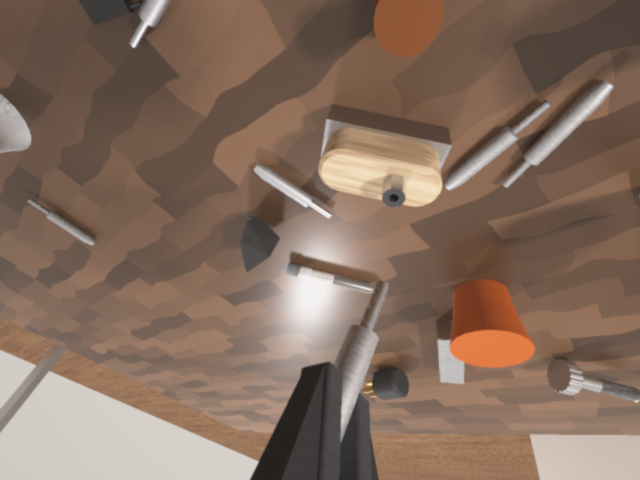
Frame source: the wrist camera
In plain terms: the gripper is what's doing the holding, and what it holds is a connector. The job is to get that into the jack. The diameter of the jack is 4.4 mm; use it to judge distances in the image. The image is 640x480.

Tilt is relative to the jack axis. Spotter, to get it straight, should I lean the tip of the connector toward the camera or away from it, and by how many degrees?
Away from the camera, 4°
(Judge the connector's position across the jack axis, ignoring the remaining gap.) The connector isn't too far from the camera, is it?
No, it isn't.
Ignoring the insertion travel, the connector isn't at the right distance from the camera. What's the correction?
Move it farther from the camera.
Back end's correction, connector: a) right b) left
a
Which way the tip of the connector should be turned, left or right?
It should be turned to the left.
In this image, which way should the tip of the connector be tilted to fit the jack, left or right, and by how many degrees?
Left, 15 degrees
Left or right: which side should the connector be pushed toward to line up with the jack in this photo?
right
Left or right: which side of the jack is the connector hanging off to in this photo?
left
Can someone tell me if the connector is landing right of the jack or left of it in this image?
It's landing left of it.
